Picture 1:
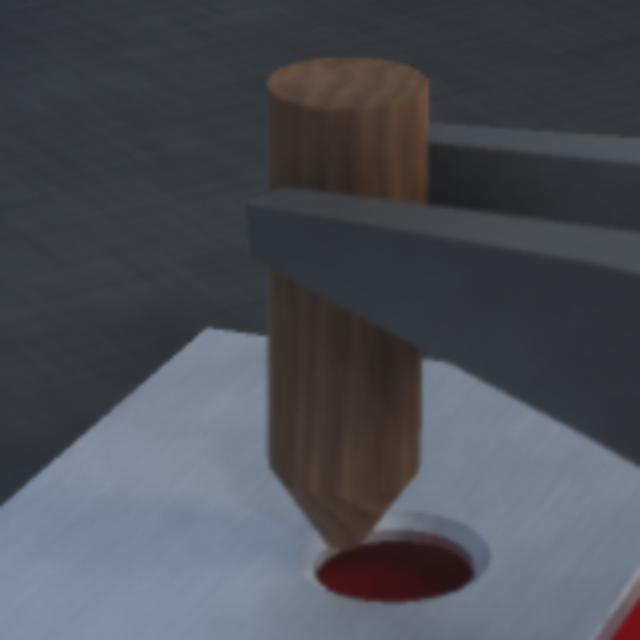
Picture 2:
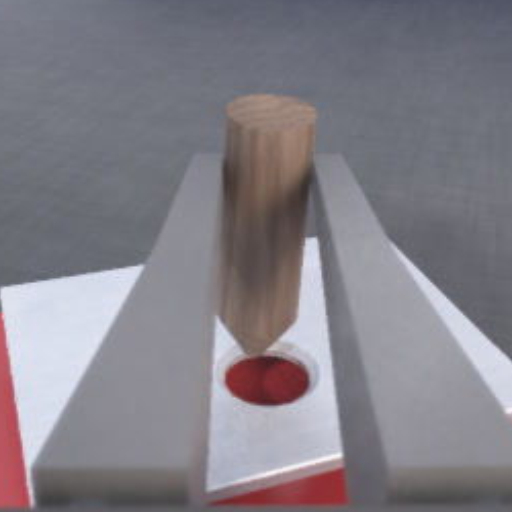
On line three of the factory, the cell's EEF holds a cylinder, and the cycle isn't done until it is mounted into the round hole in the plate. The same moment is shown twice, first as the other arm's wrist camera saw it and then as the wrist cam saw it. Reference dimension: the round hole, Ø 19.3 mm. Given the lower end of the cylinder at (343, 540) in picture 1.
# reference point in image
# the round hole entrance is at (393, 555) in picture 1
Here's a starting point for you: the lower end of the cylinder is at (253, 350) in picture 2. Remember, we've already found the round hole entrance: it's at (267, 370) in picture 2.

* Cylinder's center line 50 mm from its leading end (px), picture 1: (346, 153)
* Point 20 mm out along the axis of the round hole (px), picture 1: (386, 404)
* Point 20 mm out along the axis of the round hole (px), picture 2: (270, 292)
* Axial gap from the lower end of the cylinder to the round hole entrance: 1.3 mm
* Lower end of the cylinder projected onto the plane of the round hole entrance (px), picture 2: (253, 355)
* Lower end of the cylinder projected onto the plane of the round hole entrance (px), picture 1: (343, 550)
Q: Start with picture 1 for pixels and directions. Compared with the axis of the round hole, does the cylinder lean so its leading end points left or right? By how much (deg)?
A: Left, 3°
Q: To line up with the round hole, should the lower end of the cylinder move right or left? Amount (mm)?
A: Right, 5.9 mm
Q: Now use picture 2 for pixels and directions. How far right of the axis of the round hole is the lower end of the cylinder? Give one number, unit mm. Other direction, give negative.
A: -3.2
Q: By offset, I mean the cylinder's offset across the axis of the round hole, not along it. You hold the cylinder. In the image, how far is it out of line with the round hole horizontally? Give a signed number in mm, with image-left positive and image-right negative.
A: +3.2 mm
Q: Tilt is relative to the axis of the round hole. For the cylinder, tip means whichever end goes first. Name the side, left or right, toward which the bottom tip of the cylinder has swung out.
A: left
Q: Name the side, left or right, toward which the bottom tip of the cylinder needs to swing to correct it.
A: right
